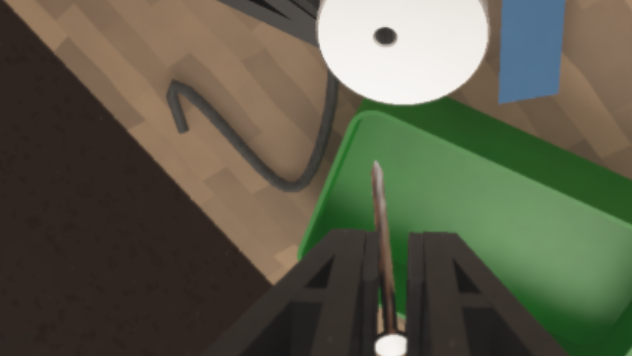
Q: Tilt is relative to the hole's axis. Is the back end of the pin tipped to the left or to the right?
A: right
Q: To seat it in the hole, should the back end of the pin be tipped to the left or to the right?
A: left
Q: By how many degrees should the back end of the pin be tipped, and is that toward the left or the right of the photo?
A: 6°, toward the left.
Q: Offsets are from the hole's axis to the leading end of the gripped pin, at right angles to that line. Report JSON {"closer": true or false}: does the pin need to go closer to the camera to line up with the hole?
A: {"closer": true}
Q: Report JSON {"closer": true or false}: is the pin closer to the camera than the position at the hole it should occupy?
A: {"closer": false}
